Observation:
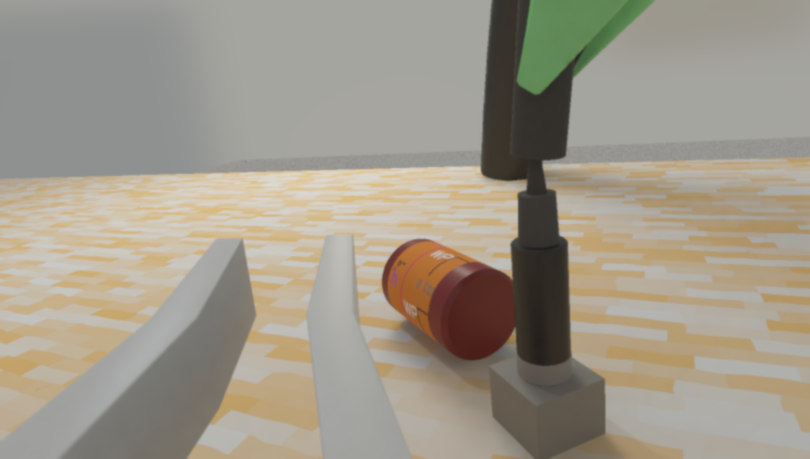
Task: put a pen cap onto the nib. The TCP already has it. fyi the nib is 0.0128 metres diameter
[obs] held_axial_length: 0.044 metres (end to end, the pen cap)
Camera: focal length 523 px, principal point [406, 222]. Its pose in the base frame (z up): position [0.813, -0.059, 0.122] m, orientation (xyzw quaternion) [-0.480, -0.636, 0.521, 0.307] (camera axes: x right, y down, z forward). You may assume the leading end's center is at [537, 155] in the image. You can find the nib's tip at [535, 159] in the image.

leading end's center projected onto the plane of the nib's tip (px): [537, 158]
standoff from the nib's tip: 1.0 mm
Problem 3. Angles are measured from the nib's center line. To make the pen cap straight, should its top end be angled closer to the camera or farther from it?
It should be angled farther from the camera.
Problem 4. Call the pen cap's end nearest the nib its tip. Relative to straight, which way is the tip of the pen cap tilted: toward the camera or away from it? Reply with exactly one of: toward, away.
away
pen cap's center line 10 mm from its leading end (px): [540, 121]
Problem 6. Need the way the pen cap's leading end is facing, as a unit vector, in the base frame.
[-0.02, -0.11, -0.99]
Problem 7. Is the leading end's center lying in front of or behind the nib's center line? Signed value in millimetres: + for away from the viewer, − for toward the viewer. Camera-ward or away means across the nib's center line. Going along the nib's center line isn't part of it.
+1.3
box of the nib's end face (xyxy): [528, 158, 541, 160]
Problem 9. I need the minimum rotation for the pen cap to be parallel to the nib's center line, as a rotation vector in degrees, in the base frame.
[6, -1, 0]
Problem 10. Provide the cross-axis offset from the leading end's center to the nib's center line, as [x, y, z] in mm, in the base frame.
[1.4, -0.7, 0.0]
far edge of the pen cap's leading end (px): [537, 149]
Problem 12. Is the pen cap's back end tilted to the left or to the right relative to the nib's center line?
right
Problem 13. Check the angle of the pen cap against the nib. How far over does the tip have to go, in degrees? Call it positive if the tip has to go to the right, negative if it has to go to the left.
+6°
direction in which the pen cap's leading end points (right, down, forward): [0.01, 0.94, 0.33]
